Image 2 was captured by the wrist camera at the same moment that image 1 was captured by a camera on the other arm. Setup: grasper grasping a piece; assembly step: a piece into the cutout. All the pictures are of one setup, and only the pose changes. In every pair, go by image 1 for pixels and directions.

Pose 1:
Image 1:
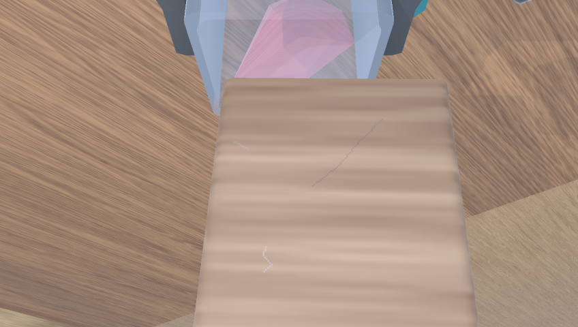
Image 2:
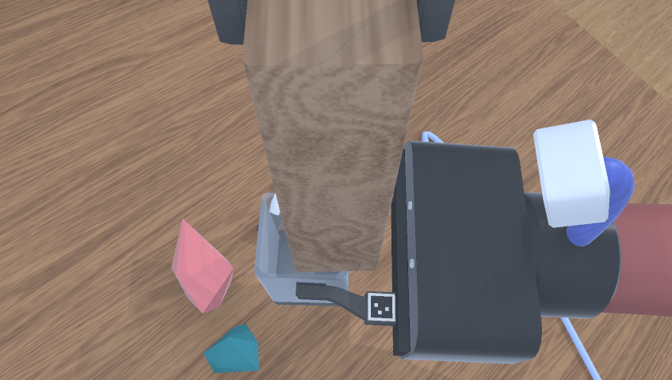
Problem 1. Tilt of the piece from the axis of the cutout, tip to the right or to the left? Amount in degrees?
2.3° right
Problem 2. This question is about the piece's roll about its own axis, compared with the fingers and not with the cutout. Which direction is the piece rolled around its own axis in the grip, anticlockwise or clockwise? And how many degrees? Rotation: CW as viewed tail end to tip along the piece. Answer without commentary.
0.0°

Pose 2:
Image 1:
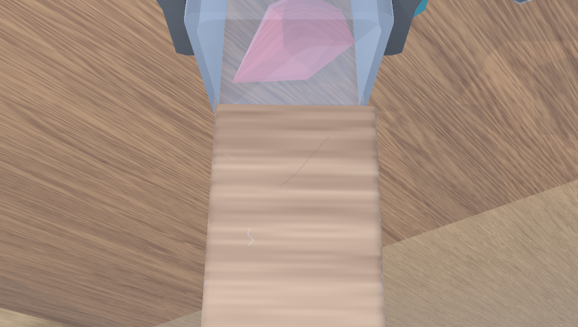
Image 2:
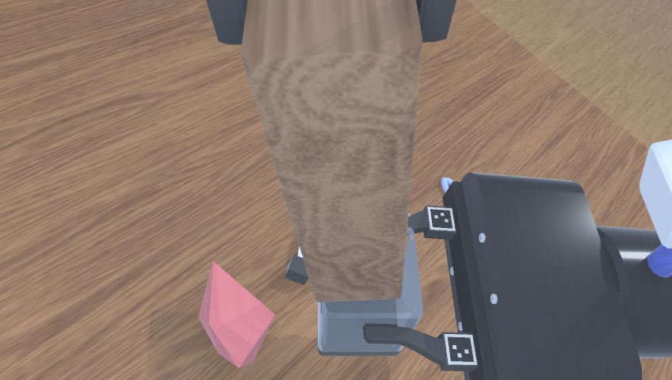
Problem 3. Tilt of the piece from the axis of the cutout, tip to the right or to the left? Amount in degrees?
1.0° right
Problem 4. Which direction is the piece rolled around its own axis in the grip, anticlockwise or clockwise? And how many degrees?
0.2° anticlockwise

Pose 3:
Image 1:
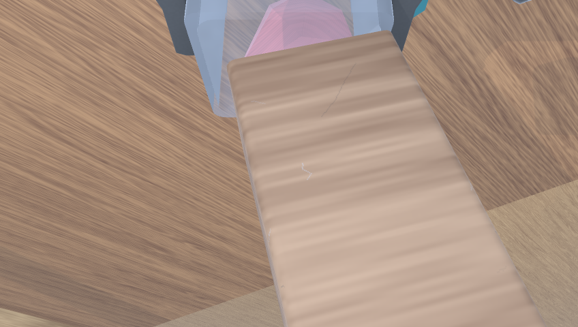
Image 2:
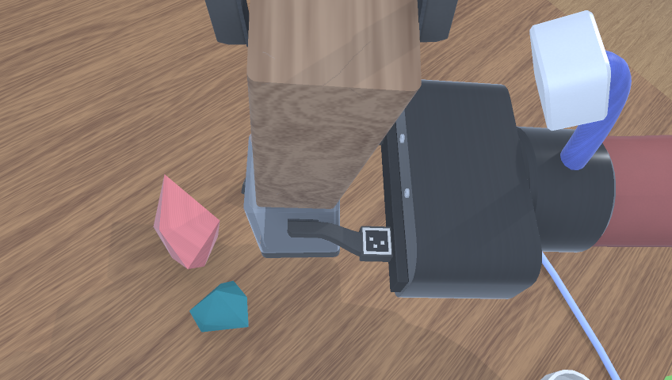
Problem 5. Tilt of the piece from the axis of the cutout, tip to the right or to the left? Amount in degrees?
14.2° left
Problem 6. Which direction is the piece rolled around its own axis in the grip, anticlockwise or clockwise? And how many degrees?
1.0° clockwise

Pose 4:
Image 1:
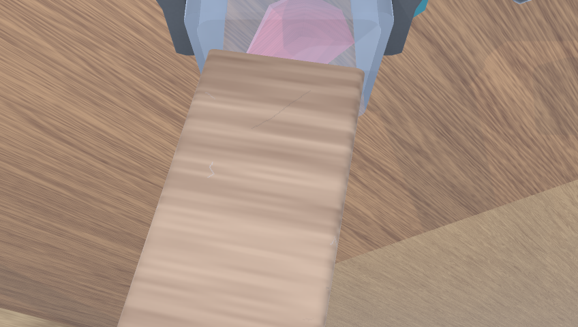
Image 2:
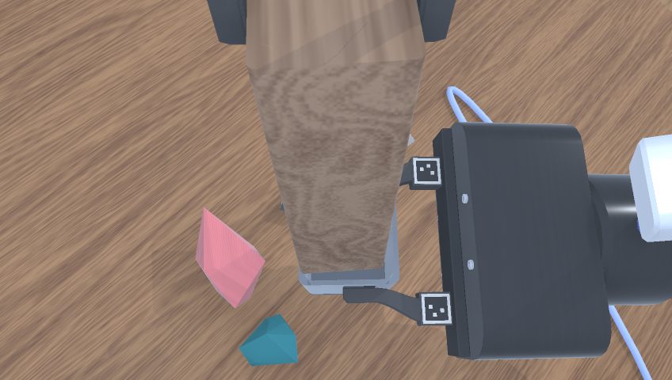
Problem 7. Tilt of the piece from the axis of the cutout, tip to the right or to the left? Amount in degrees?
11.4° right
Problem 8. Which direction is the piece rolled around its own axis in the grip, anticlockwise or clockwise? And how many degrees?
2.9° anticlockwise

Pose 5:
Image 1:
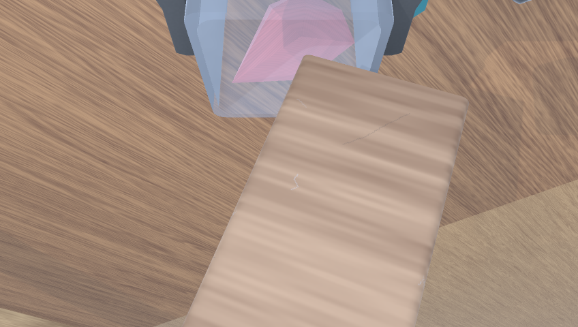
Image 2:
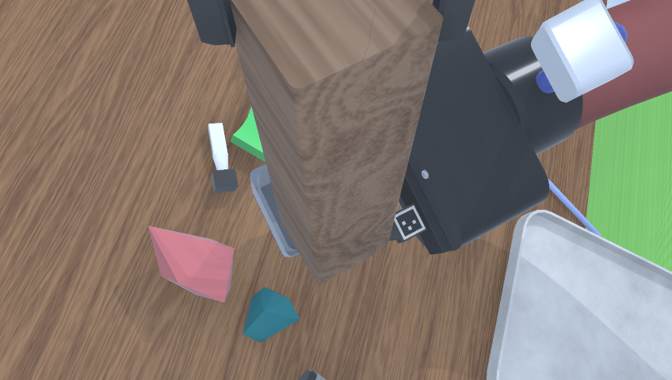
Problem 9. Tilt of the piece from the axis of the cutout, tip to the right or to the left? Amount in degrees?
20.4° right
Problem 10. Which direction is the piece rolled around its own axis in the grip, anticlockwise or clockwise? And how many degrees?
29.7° anticlockwise

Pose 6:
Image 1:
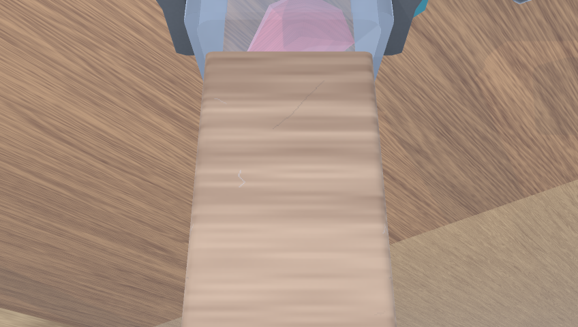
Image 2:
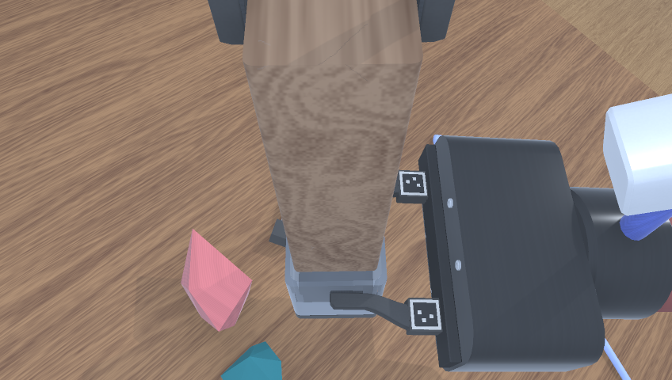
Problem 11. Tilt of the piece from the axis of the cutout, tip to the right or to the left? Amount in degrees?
0.0°
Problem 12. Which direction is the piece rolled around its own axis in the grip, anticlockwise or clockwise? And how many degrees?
0.0°
